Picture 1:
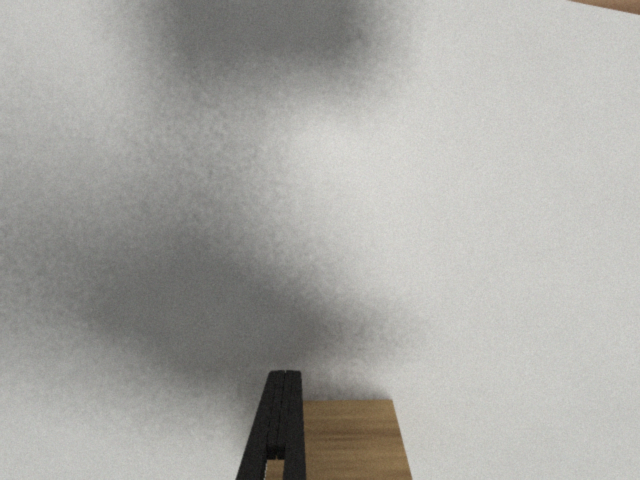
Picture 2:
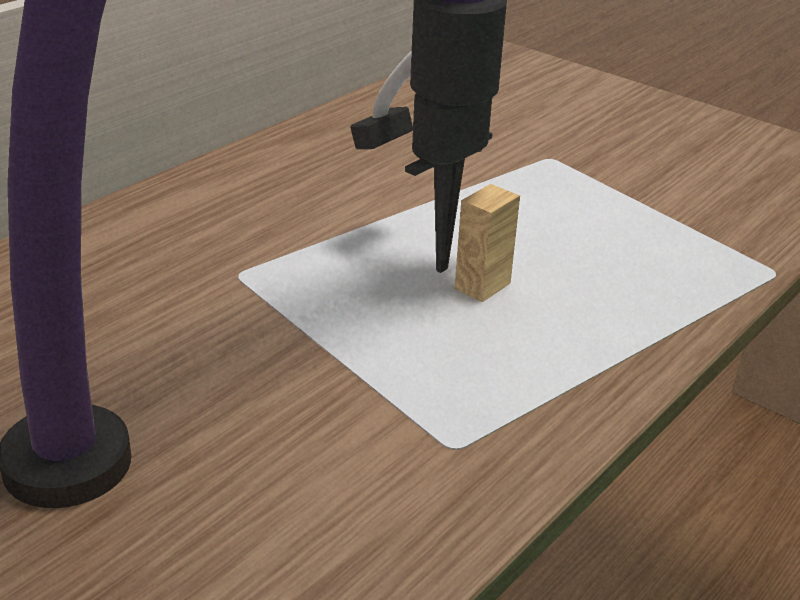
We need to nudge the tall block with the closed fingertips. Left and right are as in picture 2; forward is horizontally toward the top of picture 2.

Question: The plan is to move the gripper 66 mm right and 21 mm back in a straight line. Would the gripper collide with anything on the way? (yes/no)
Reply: yes
